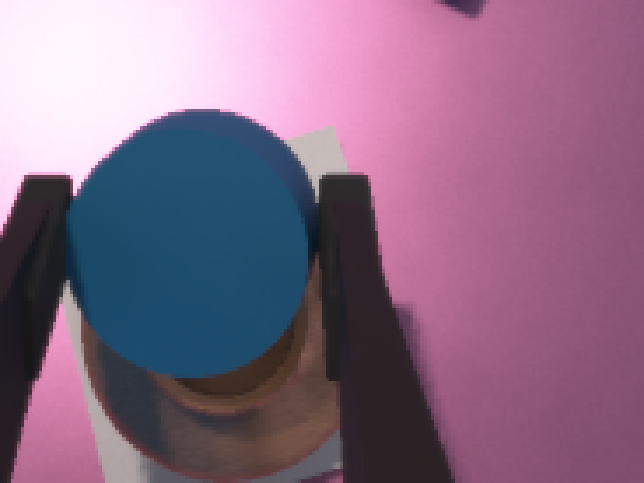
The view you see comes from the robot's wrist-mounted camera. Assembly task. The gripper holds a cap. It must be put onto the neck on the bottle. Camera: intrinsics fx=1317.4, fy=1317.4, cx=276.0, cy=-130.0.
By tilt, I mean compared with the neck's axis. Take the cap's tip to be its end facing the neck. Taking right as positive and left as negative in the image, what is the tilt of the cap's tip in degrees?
8°
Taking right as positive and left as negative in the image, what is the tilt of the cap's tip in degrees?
8°
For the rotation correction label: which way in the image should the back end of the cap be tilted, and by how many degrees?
Right, 8°
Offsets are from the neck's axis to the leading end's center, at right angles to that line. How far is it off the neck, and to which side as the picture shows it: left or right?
2 mm to the left
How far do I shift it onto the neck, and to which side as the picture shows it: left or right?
2 mm to the right
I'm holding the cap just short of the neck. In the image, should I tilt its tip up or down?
Down
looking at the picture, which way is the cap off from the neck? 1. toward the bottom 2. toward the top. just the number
2
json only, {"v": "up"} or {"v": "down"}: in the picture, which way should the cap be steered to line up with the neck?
{"v": "down"}
